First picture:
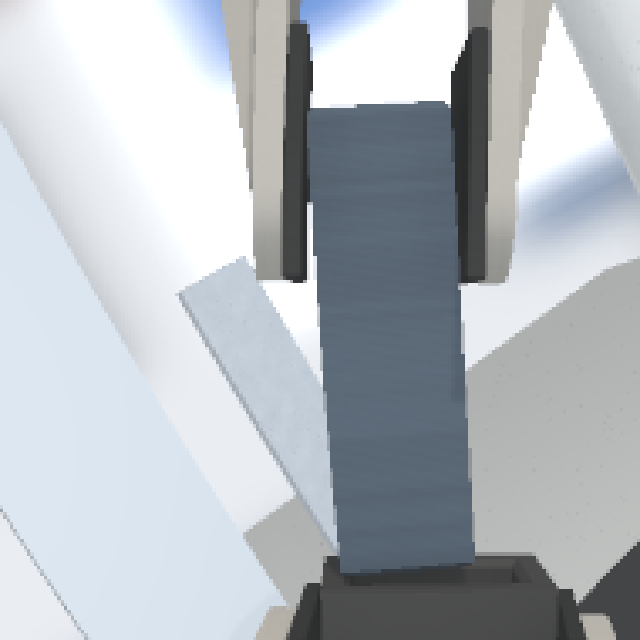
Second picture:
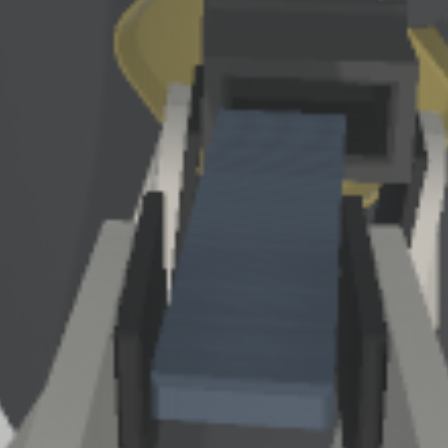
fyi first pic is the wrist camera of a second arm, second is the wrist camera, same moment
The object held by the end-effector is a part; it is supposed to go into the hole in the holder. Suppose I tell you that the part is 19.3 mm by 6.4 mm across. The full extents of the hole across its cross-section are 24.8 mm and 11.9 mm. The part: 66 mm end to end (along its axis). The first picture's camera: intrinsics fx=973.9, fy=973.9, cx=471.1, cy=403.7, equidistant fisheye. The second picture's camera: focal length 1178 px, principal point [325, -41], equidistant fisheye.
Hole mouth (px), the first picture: [435, 571]
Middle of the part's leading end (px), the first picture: [407, 565]
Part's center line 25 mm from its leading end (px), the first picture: [394, 398]
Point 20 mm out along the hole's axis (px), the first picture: [436, 437]
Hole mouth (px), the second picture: [309, 121]
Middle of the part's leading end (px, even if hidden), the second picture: [282, 127]
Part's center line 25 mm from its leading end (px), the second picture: [269, 212]
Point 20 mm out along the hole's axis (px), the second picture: [314, 173]
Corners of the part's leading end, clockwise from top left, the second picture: [225, 111], [339, 117], [338, 143], [225, 137]
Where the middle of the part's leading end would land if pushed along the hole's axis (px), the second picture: [282, 125]
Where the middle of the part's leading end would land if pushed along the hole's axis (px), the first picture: [407, 573]

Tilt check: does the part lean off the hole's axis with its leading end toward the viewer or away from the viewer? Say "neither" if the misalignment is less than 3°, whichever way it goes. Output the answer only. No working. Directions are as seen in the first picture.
Away

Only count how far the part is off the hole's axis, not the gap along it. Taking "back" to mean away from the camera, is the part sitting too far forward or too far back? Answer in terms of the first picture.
too far forward

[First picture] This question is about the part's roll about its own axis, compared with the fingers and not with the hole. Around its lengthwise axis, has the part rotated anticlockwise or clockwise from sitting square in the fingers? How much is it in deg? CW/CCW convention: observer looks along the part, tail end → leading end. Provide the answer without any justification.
0.2° anticlockwise

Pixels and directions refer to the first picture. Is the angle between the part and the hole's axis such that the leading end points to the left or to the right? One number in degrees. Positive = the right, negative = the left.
4.2

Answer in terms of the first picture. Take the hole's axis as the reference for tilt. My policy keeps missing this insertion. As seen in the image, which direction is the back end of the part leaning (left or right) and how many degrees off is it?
Left, 4.2 degrees

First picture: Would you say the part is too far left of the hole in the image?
Yes

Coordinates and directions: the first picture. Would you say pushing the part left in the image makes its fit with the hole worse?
Yes

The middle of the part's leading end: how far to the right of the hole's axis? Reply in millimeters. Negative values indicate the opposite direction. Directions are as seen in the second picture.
-4.2

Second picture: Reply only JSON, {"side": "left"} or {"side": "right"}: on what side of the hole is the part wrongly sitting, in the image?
{"side": "left"}

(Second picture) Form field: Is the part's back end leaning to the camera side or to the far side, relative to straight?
The back end leans 5.4° to the far side.
